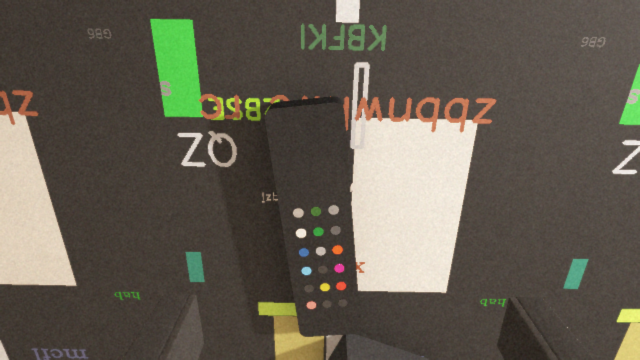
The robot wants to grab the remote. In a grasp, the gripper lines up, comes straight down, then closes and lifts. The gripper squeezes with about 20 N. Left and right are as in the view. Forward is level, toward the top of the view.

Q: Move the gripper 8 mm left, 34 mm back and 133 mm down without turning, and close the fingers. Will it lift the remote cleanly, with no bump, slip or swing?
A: Yes.

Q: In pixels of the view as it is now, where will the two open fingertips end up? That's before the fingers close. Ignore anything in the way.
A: [252, 218] and [400, 219]

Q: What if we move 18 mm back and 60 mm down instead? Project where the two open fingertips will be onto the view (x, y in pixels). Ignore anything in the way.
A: [240, 260] and [444, 261]

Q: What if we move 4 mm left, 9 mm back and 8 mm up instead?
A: [186, 356] and [496, 359]
